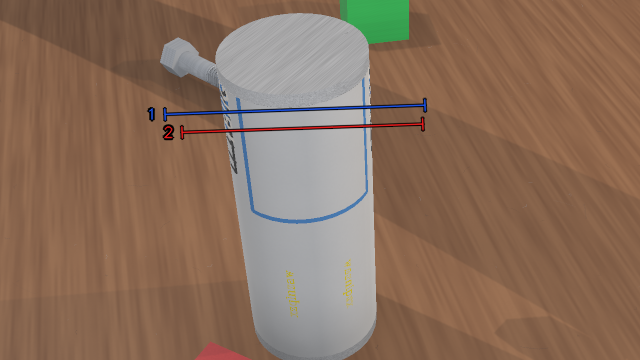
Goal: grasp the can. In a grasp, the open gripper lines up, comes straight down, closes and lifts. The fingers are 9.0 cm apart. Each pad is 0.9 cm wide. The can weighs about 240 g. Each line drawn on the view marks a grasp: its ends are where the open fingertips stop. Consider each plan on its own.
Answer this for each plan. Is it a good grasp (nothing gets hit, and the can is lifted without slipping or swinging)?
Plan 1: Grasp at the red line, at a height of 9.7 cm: Yes.
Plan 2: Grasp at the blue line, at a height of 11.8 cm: Yes.
